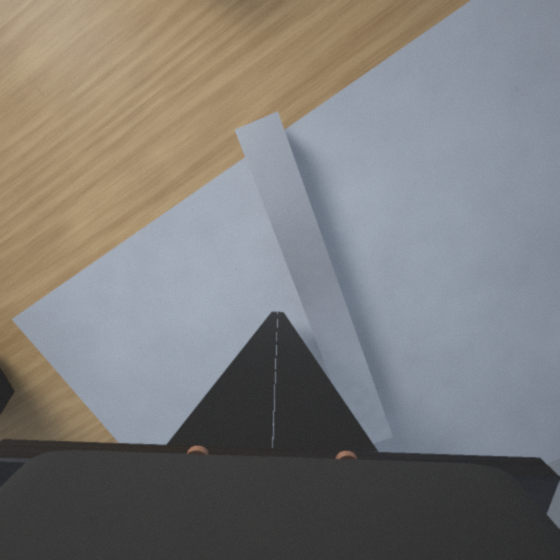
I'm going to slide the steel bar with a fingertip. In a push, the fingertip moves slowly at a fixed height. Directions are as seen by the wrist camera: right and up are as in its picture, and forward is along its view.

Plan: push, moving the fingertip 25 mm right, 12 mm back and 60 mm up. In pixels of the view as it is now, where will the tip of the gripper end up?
[319, 219]

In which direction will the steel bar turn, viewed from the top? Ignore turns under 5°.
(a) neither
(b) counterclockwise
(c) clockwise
c

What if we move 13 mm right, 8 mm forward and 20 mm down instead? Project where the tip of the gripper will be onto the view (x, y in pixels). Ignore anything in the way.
[297, 343]

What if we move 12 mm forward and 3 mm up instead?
[277, 308]
